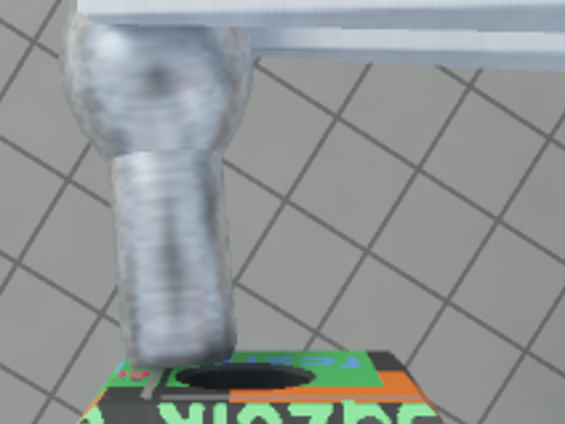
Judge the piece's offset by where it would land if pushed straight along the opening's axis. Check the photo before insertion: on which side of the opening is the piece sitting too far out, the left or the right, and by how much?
The left, 7 mm
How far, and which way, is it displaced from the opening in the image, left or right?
7 mm left
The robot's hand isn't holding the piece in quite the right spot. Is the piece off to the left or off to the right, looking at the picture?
It's off to the left.
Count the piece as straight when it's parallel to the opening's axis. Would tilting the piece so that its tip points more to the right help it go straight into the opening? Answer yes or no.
no
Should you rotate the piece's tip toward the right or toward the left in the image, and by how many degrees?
Toward the left, 4.3°
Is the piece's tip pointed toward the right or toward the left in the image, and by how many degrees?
Toward the right, 4.3°
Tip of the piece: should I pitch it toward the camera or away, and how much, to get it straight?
Away, 8.2°
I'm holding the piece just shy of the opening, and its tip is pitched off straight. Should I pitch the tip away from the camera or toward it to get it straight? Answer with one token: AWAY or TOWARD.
AWAY
